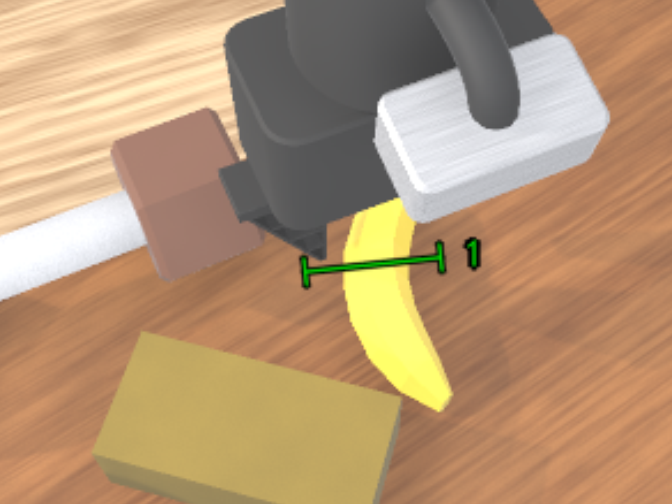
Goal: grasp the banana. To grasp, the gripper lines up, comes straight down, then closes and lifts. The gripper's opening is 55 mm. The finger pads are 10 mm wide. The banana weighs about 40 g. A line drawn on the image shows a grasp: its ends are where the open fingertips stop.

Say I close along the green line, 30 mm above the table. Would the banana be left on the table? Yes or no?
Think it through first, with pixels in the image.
Open fingertips: (305, 271) and (440, 257)
Way in: clear.
Between the pads: nothing. They close 6 mm short of it.
Answer: Yes
